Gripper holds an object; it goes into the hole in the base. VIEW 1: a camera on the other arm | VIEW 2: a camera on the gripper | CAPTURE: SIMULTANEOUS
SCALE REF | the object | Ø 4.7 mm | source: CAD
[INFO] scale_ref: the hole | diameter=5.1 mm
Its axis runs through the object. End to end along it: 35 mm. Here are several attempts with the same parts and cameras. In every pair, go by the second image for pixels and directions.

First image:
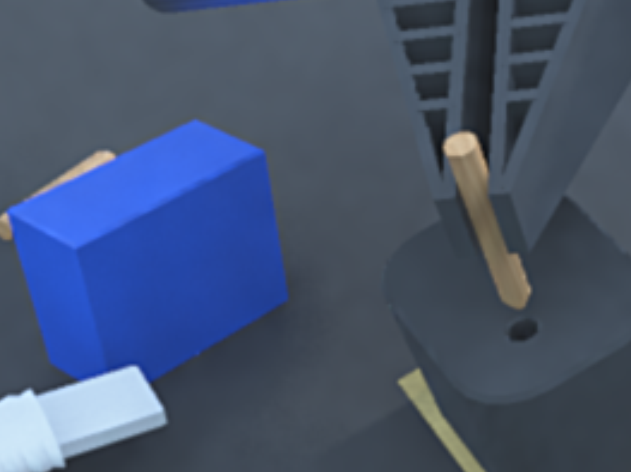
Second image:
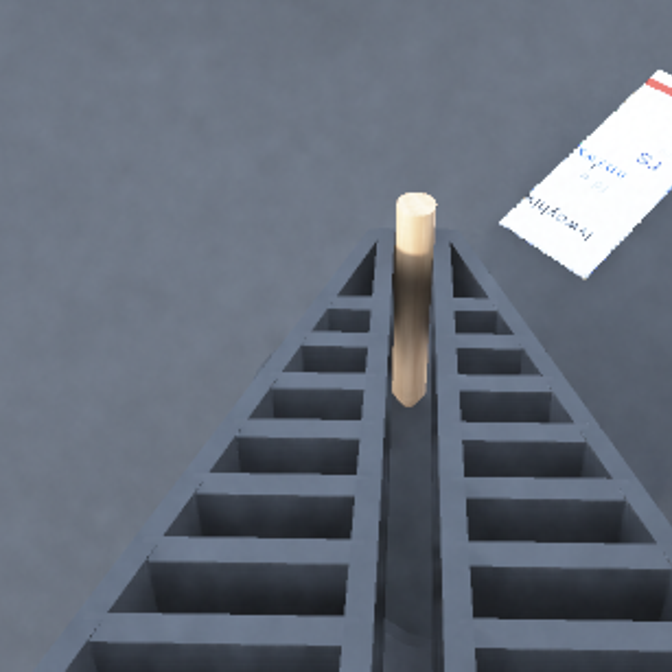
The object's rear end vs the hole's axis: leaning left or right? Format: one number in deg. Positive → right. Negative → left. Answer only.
-3.4

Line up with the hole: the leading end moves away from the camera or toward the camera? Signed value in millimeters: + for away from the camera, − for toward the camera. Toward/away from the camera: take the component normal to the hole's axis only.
5

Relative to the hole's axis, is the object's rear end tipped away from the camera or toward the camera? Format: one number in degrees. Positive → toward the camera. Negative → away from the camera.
-5.2
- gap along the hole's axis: 0 mm

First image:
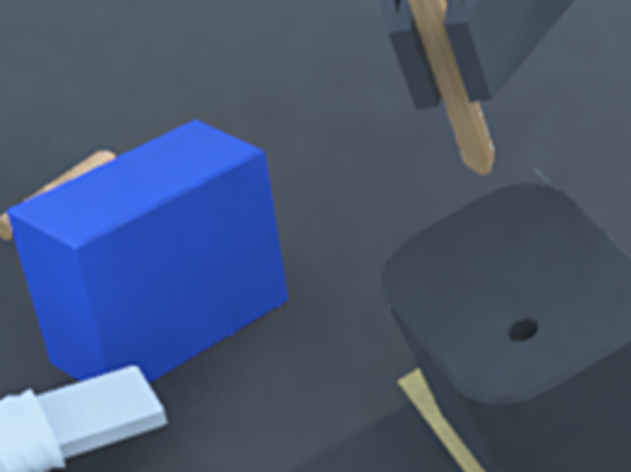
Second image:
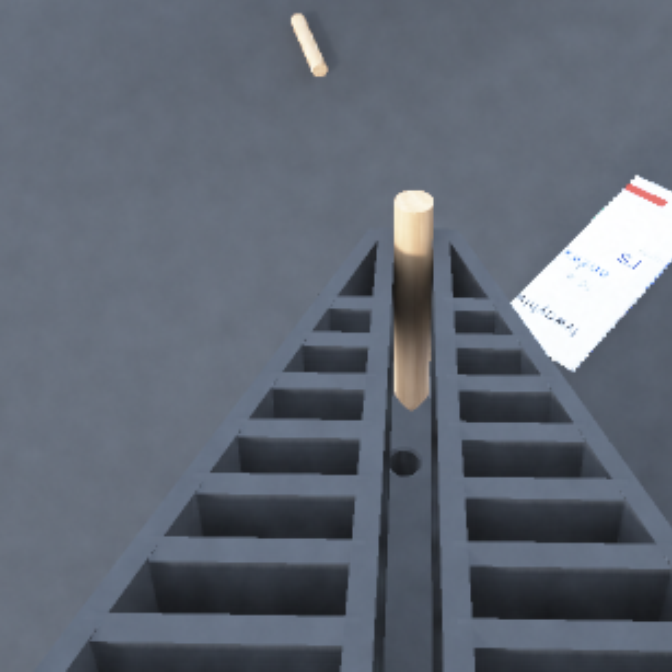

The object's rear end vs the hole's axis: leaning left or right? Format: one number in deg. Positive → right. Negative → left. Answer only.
-2.5

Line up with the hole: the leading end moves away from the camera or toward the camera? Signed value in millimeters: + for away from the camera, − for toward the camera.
9

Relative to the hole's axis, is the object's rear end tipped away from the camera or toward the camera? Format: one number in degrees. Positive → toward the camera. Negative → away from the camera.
-1.1
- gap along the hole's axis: 24 mm

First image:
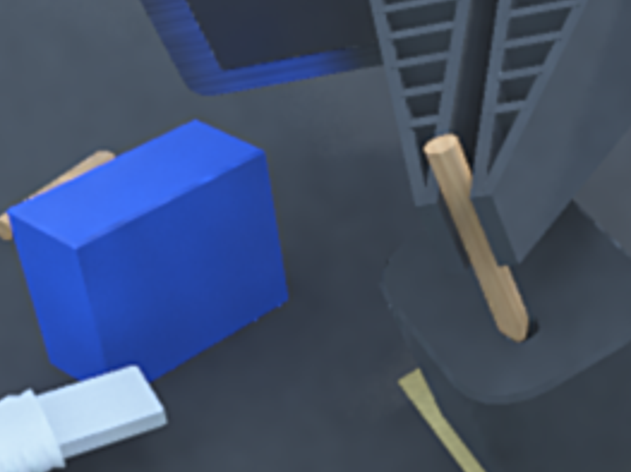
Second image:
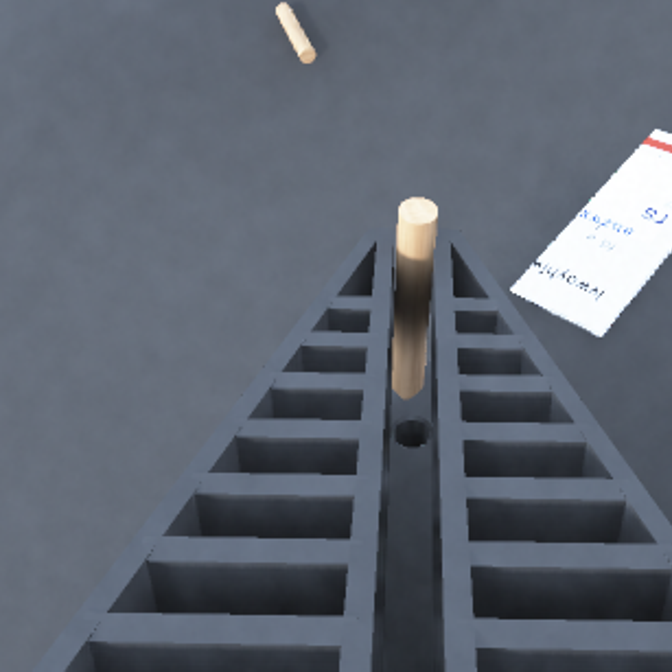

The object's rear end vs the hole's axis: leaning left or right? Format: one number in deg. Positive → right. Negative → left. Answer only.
3.1

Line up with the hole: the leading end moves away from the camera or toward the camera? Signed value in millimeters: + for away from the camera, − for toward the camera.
-5

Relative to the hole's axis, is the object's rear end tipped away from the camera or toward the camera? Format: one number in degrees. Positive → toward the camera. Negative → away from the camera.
7.5
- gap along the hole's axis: 2 mm

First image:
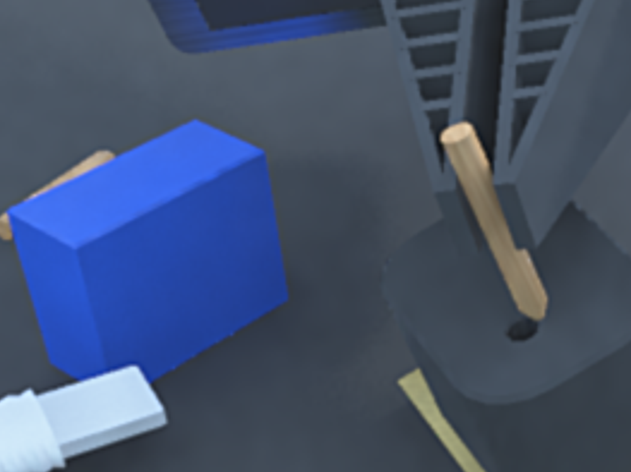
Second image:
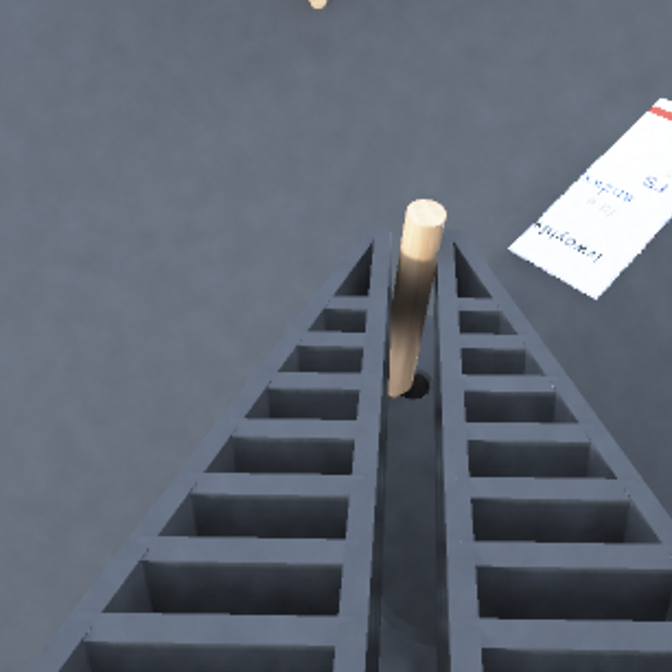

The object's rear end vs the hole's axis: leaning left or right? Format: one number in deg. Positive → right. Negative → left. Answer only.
4.8

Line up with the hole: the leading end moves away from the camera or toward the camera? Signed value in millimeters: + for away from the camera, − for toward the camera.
2

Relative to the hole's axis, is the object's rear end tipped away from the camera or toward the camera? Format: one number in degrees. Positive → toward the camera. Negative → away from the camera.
4.7
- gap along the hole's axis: 0 mm

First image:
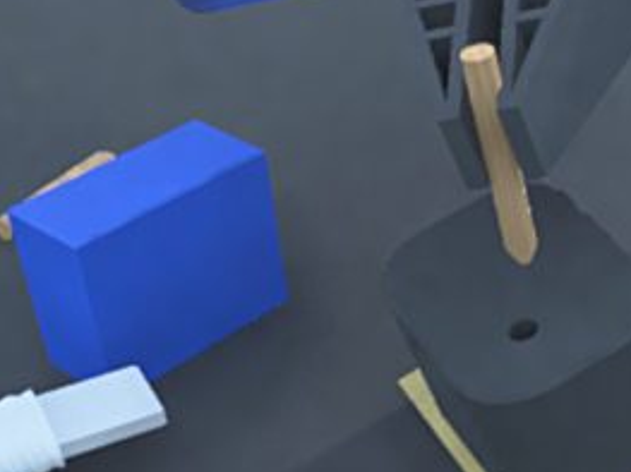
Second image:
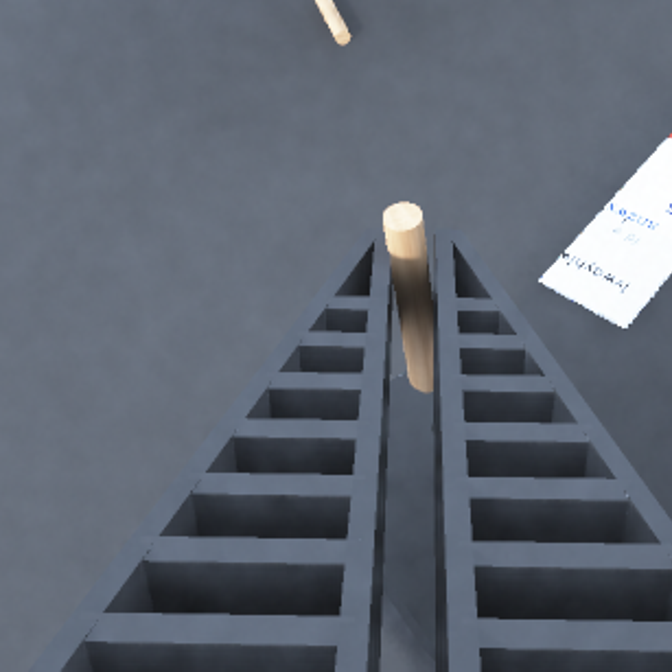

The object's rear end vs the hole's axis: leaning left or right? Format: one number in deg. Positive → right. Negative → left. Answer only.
-4.4

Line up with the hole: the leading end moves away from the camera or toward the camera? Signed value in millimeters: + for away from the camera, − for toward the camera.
2

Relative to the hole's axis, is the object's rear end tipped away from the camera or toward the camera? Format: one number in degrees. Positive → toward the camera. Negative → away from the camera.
7.0
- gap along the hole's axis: 12 mm
